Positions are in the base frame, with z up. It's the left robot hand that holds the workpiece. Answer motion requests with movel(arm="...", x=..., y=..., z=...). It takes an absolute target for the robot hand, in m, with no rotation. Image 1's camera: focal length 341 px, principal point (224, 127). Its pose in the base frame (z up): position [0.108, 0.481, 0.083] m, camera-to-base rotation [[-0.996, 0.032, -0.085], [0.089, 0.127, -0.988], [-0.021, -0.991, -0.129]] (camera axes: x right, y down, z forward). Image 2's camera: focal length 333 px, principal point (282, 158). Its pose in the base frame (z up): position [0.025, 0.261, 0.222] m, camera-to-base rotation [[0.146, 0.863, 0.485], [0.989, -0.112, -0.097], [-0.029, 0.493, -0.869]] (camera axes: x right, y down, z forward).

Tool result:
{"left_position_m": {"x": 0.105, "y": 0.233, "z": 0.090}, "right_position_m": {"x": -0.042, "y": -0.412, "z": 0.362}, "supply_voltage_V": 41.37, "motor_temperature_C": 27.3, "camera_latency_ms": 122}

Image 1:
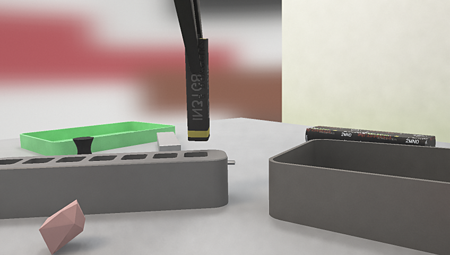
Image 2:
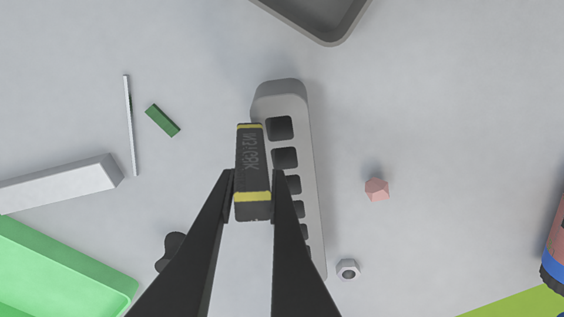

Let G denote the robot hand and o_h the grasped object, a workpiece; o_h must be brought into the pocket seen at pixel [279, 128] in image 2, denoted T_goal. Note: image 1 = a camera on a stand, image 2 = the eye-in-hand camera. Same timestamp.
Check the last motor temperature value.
27.3 C
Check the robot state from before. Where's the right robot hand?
{"x": -0.042, "y": -0.412, "z": 0.362}
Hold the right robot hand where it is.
movel(arm="right", x=-0.042, y=-0.412, z=0.362)
